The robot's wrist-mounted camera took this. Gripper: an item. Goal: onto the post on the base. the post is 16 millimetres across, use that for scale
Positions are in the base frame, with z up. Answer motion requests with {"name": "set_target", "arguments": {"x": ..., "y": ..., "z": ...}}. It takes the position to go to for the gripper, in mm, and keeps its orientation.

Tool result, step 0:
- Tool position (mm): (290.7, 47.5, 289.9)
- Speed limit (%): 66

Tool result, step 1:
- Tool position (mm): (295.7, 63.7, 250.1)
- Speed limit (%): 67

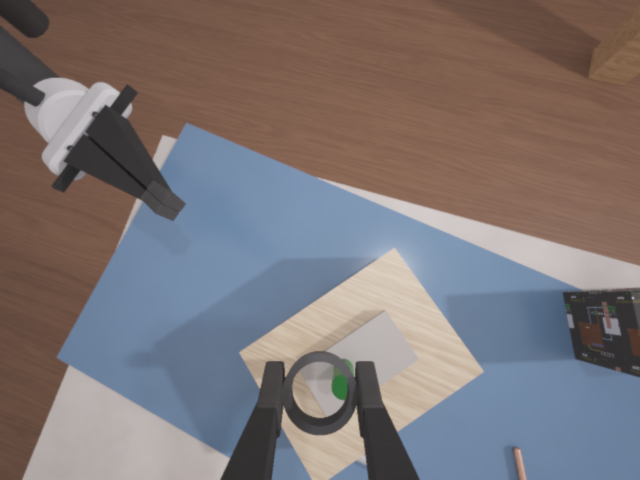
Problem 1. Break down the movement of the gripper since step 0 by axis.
(5.0, 16.2, -39.8)
